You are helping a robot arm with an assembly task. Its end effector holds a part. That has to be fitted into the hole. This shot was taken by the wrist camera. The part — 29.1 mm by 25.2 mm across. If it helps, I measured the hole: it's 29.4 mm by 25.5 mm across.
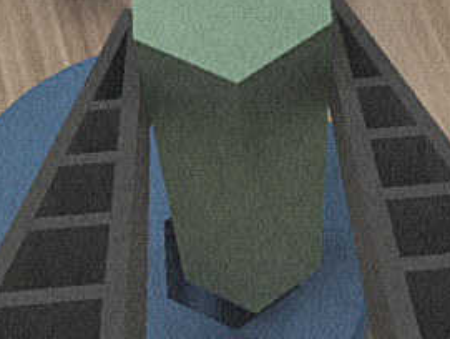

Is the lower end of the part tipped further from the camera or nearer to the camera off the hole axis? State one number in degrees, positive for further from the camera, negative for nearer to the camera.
0.0
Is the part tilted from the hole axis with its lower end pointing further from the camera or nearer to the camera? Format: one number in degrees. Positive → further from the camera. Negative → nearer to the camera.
0.0
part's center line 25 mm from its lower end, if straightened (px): (243, 187)
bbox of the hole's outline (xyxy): [163, 183, 300, 326]
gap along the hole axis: 8 mm
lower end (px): (249, 235)
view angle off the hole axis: 18.2°
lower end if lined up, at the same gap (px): (229, 240)
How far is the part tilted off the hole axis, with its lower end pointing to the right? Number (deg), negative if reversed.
-0.8
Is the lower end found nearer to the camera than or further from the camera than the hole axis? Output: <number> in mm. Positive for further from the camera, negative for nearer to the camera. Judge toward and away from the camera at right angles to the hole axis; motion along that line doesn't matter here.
0
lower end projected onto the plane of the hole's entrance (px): (251, 248)
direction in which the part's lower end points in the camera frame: [0.03, 0.57, 0.82]
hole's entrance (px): (231, 252)
